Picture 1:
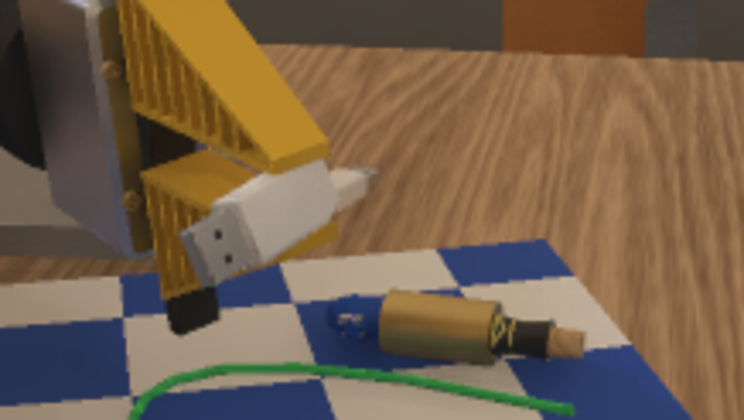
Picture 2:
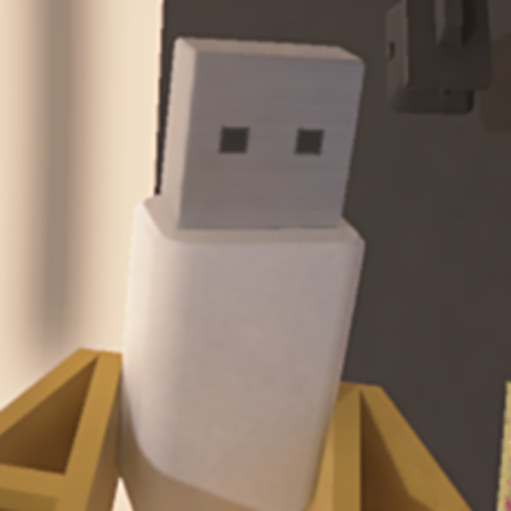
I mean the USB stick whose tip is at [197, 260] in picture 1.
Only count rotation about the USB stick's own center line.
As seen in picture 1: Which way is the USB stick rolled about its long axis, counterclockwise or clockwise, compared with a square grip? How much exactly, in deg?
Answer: counterclockwise, 21.2°

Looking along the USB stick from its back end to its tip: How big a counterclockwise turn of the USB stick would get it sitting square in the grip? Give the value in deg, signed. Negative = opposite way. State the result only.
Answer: 21.2

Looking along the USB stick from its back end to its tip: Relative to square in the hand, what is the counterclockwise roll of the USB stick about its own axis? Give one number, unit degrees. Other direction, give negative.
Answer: -21.2

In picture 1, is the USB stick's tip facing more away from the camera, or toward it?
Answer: toward
